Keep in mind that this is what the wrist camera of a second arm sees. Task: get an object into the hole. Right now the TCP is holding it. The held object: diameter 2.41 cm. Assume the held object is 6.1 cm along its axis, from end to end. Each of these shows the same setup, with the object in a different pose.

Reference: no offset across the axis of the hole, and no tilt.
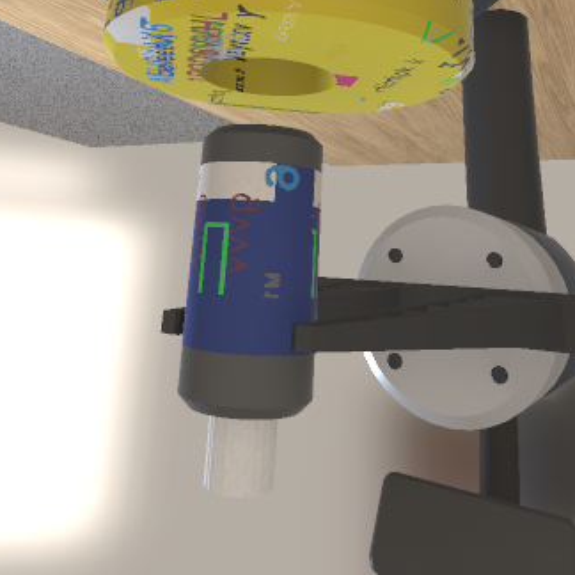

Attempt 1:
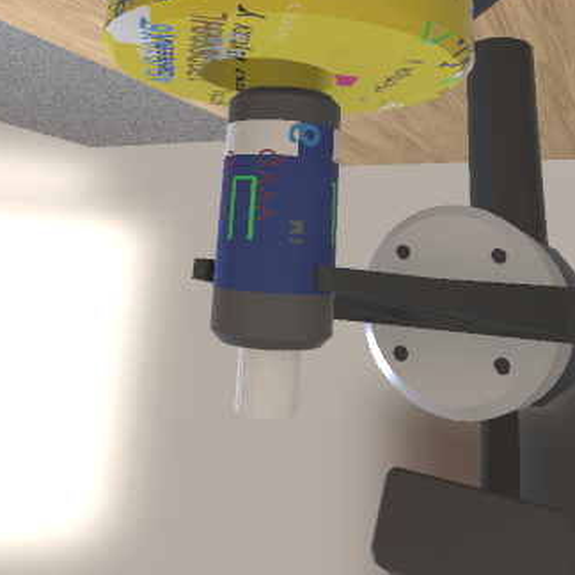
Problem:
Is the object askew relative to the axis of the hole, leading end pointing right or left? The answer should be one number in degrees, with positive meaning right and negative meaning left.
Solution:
-0.1

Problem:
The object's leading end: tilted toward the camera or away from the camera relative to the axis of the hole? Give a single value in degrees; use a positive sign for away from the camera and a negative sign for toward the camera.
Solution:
-2.2

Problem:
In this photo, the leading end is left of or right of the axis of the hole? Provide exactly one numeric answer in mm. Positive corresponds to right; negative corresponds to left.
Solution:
4.0

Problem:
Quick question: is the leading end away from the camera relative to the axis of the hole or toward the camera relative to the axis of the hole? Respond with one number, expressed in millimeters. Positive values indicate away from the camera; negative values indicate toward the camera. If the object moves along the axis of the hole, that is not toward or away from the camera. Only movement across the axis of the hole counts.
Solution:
6.6
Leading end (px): [285, 96]
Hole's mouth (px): [268, 78]
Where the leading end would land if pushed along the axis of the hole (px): [286, 87]
